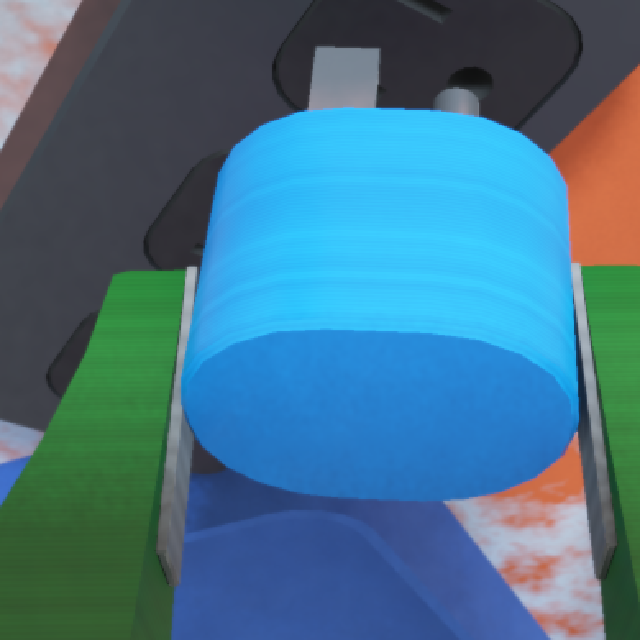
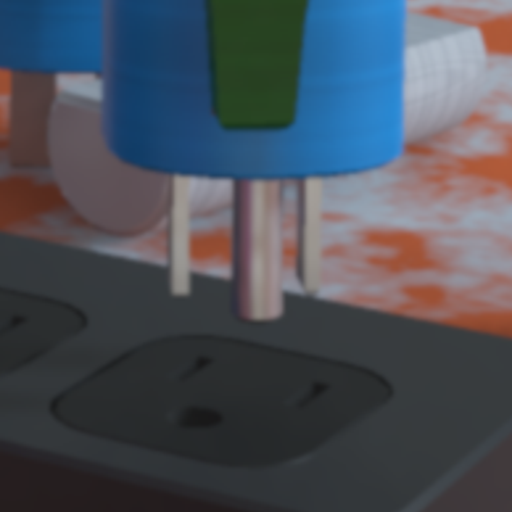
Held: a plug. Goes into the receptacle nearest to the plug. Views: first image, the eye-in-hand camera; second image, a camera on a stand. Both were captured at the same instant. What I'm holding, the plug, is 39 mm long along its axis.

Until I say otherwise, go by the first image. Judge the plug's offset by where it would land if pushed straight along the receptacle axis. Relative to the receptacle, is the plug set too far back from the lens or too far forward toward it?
Too far forward toward the lens, 2.7 mm.
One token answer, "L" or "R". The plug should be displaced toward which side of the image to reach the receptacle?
R
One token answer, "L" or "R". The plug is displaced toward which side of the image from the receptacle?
L
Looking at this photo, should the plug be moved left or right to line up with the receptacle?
It should be moved right.
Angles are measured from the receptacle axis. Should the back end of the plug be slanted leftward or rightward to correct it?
It should be slanted rightward.
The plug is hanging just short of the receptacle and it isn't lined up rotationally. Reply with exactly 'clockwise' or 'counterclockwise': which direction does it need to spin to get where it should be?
clockwise
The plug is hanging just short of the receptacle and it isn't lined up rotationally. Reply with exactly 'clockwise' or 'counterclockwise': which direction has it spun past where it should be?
counterclockwise
